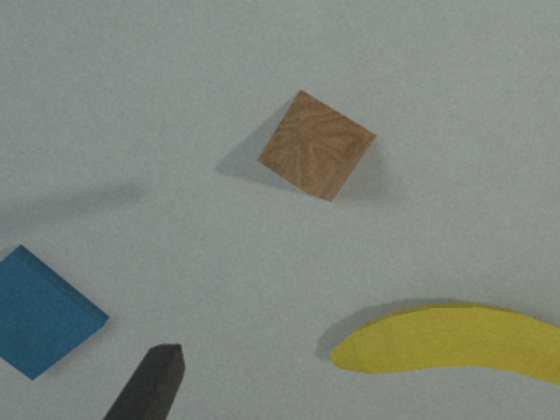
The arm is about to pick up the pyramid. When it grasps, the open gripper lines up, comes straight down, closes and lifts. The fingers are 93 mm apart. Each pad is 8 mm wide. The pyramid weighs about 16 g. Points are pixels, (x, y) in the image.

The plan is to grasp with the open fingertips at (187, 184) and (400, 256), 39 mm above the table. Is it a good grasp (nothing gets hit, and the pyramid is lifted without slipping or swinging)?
No
